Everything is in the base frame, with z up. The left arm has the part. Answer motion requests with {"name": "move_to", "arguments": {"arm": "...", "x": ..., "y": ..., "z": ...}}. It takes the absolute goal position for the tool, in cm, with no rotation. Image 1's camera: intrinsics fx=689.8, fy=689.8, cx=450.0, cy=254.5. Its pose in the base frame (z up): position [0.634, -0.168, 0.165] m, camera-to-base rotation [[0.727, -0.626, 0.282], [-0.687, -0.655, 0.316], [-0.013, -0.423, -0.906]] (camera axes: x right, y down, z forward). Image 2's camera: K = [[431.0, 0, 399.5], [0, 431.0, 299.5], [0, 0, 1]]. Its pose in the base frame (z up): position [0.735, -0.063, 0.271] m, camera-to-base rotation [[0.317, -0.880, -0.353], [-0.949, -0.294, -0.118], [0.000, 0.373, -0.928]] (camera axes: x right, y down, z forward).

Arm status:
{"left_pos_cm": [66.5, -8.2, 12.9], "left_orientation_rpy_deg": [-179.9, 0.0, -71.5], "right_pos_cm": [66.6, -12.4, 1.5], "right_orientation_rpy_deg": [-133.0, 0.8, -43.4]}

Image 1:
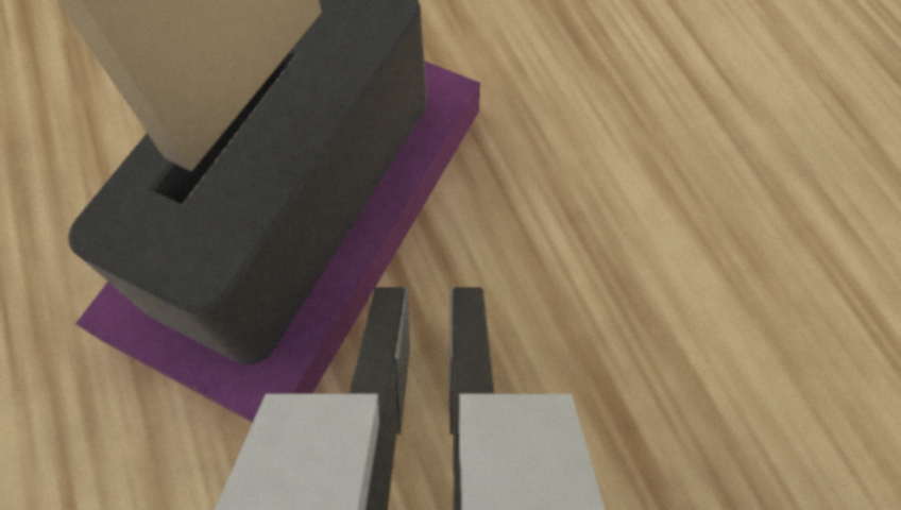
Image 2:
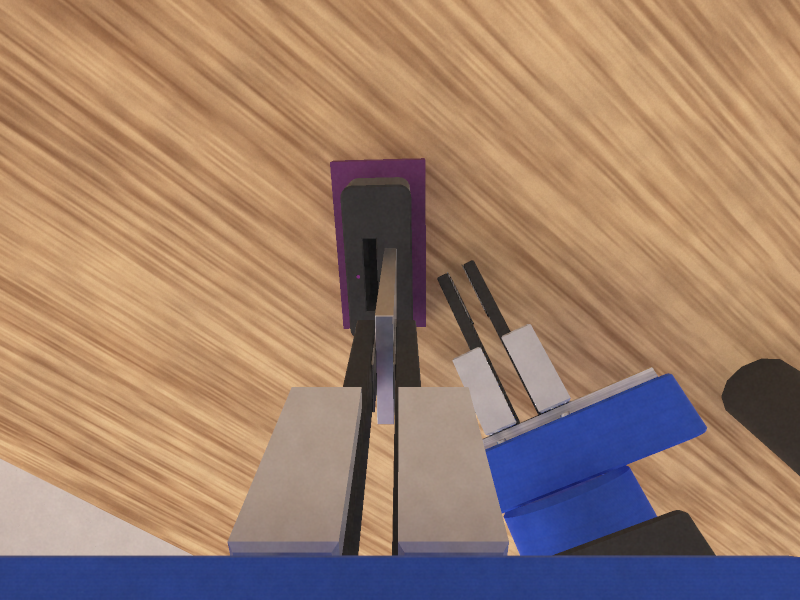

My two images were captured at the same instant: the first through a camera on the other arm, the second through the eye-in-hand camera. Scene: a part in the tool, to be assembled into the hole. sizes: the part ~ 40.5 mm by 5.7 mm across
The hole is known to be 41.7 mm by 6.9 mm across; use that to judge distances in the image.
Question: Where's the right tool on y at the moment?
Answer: -12.4
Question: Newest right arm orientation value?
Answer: [-133.0, 0.8, -43.4]
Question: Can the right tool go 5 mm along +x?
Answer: {"name": "move_to", "arguments": {"arm": "right", "x": 67.1, "y": -12.4, "z": 1.5}}
